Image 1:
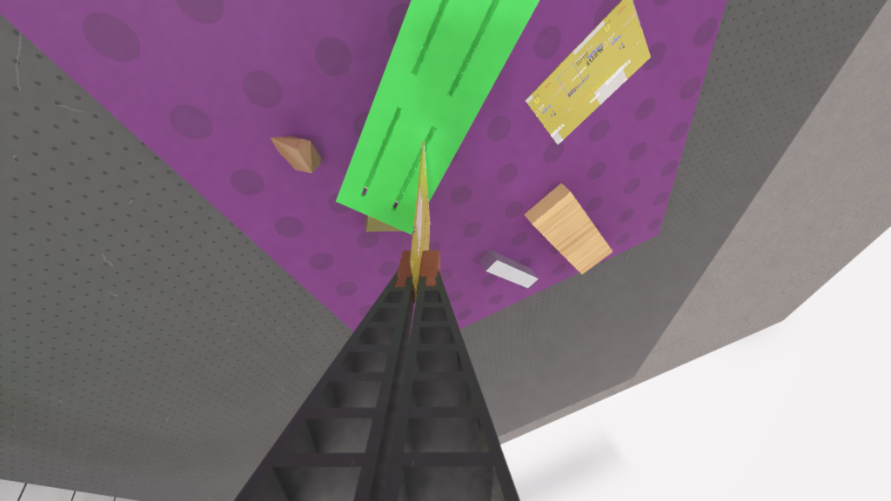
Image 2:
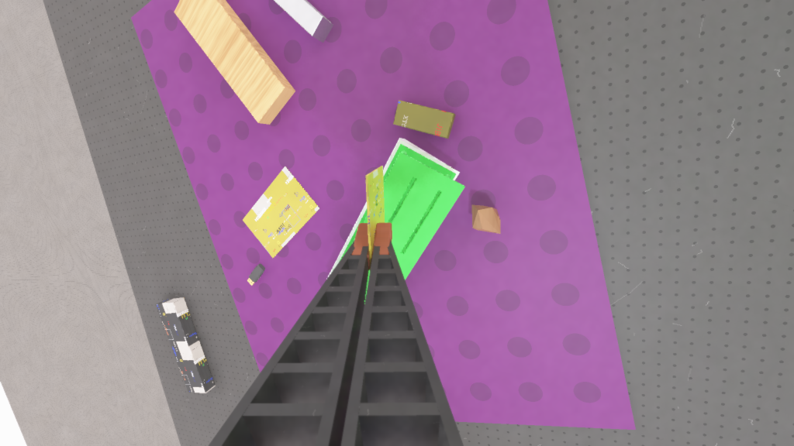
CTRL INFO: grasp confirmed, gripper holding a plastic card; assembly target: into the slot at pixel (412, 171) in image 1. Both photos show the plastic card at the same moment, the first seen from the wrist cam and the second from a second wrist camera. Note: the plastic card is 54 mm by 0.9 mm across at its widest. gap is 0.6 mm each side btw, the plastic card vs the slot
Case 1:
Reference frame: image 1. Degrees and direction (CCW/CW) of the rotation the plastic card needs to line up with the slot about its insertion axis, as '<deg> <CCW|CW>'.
29 CW

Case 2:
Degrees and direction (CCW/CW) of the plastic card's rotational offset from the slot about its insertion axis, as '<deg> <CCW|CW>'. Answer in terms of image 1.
29 CCW

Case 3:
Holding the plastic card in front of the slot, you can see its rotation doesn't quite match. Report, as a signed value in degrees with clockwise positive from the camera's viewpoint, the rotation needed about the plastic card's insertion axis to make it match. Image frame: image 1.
+29 degrees

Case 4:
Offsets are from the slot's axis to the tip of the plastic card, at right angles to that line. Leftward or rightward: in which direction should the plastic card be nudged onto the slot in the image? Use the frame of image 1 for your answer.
Leftward

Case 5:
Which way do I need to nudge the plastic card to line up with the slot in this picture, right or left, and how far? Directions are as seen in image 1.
Left, 9.4 mm

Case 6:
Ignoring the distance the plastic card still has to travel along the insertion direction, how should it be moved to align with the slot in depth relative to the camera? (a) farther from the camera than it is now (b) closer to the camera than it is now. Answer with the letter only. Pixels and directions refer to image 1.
b

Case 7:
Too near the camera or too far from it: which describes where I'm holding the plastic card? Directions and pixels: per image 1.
Too far from it.

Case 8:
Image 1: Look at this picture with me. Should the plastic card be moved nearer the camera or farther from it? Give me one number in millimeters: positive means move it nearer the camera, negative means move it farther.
+4.6 mm

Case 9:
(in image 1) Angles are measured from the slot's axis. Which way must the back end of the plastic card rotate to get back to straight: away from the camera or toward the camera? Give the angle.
Toward the camera, 10°

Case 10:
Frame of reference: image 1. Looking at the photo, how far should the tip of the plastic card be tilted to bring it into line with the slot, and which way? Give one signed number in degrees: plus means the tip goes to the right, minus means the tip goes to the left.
3°

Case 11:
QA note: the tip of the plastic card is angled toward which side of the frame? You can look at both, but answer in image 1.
Left
